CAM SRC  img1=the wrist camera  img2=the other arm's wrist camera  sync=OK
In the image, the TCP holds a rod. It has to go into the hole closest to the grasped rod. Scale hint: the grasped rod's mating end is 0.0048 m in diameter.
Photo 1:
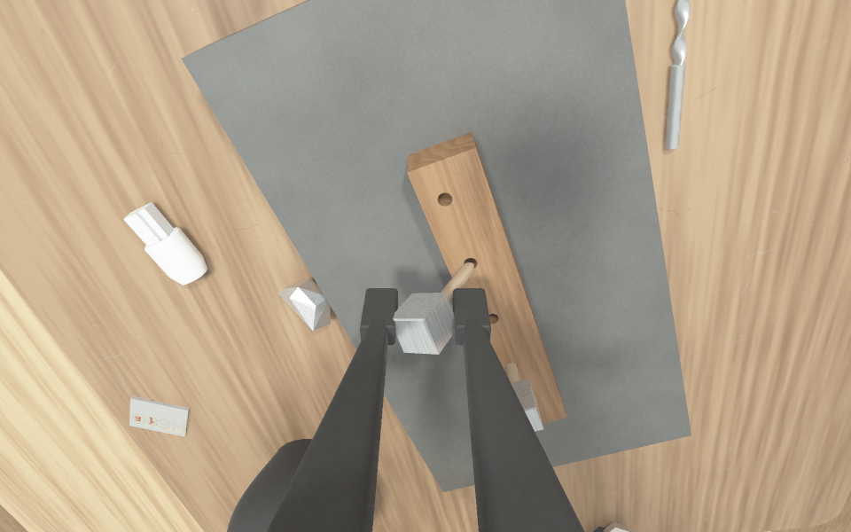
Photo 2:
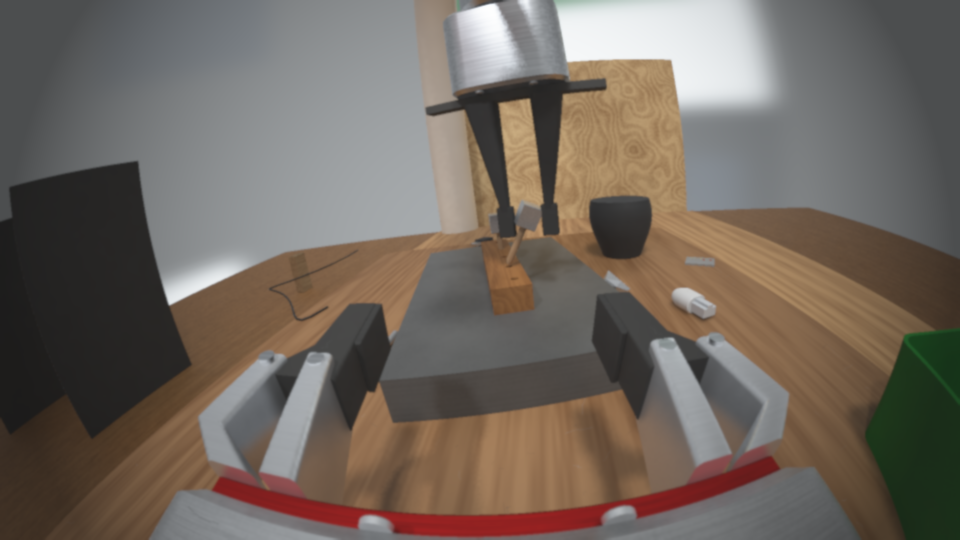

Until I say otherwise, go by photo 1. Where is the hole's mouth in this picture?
(470, 263)

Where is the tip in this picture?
(470, 265)

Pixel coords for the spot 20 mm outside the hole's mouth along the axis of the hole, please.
(474, 295)

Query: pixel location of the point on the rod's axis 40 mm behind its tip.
(419, 329)

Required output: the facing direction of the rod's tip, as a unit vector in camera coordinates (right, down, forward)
[0.47, -0.50, 0.73]

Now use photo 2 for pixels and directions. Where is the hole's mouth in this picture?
(508, 266)

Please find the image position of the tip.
(508, 263)

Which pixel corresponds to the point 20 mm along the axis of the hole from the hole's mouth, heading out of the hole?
(505, 238)

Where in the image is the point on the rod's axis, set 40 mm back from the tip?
(530, 210)

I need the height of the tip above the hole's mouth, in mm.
2.3 mm

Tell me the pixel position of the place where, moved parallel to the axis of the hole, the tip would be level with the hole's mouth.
(508, 266)

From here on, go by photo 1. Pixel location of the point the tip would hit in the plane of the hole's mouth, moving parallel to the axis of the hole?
(470, 262)

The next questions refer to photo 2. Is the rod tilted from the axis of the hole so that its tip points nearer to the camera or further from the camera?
Further

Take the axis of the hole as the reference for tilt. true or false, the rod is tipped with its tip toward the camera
false

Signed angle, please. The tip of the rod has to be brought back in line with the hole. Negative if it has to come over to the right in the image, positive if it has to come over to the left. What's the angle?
-27°

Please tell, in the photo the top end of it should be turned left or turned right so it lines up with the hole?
left

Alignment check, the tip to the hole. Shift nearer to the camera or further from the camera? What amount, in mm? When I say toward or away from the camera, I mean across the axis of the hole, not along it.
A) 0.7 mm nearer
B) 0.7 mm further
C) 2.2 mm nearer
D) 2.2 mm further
B

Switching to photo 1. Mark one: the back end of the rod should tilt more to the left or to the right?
right

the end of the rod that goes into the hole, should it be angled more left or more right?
left
